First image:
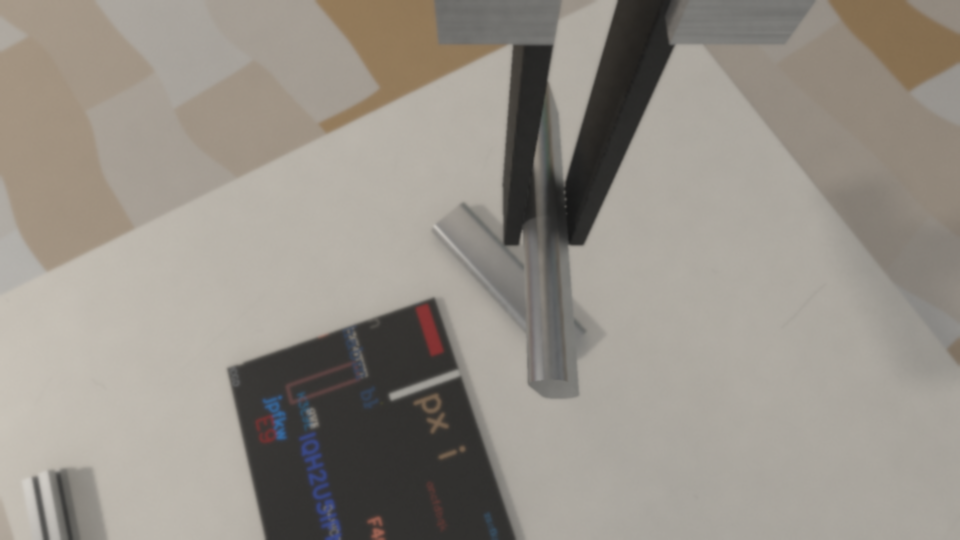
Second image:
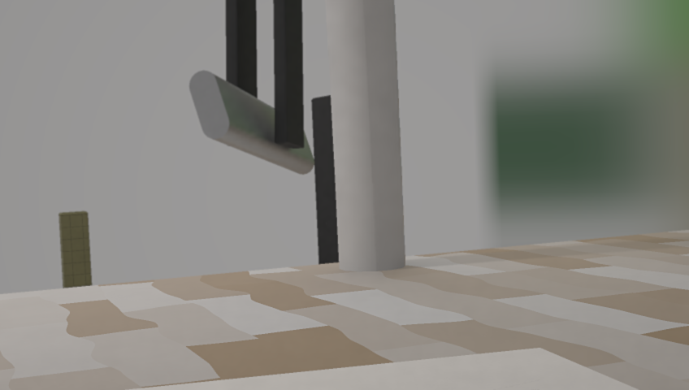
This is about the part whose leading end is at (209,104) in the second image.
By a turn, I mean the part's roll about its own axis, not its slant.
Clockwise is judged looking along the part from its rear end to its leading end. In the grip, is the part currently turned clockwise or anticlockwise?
Clockwise
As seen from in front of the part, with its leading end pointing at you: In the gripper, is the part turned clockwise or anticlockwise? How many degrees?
Anticlockwise, 19°
